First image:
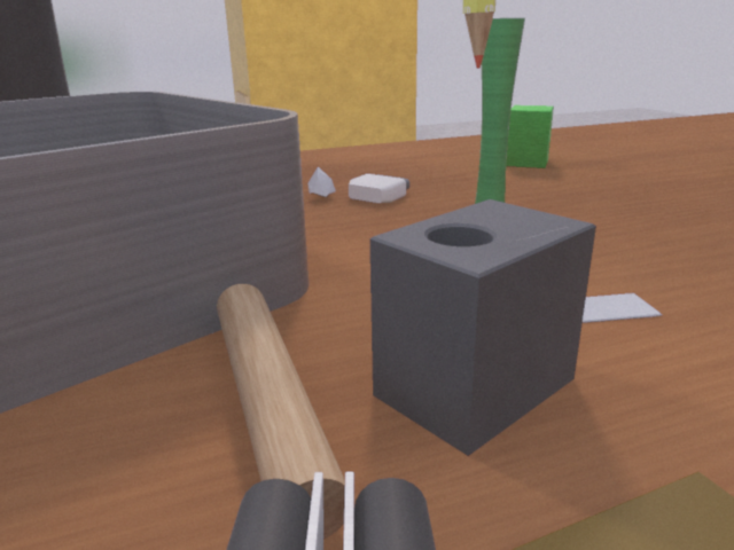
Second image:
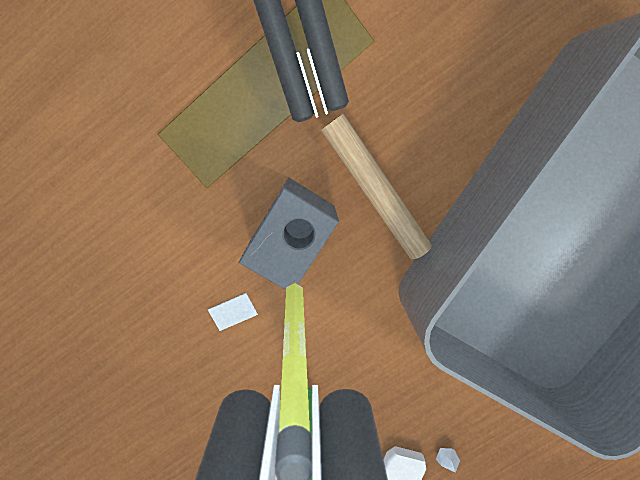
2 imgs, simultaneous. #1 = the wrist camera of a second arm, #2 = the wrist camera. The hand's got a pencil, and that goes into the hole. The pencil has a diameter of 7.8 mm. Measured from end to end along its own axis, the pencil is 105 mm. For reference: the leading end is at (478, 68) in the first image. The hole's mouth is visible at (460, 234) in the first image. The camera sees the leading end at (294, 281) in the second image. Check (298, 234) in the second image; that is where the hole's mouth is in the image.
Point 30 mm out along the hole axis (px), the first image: (466, 105)
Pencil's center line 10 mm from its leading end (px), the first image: (479, 22)
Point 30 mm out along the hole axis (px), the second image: (296, 250)
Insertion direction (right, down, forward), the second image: [-0.02, -0.26, 0.97]
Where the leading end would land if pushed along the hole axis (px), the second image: (297, 256)
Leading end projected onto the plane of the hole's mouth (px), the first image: (470, 219)
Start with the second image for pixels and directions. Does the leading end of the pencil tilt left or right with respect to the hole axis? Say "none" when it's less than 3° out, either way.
none
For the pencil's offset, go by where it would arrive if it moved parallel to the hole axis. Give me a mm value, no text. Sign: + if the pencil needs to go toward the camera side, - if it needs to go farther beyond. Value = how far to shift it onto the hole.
12.0
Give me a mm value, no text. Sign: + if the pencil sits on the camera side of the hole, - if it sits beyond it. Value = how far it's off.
-12.0
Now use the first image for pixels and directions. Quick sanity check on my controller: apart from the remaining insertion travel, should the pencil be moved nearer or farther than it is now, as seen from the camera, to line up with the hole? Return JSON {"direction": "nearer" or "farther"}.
{"direction": "nearer"}
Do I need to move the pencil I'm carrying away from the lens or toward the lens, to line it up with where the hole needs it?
I need to move it toward the lens.
